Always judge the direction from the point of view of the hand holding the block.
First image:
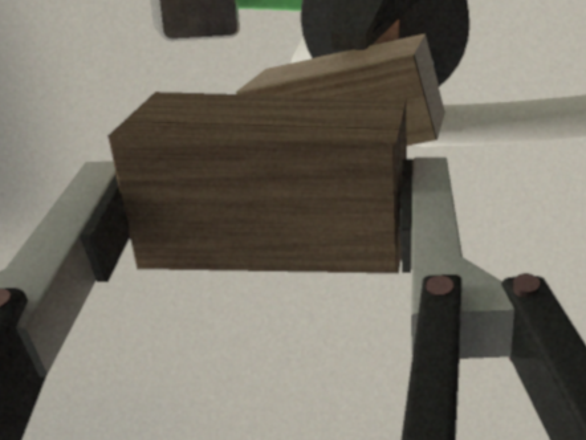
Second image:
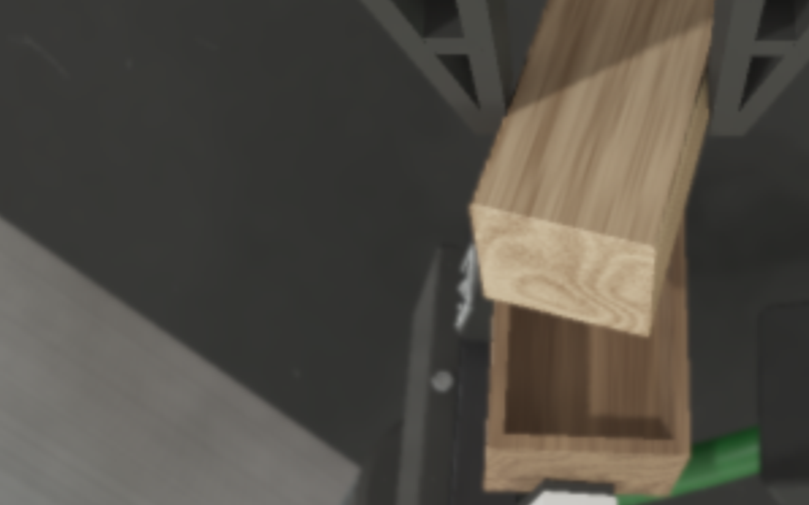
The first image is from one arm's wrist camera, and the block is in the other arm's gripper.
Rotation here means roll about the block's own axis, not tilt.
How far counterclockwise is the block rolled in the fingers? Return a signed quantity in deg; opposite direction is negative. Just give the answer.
-15
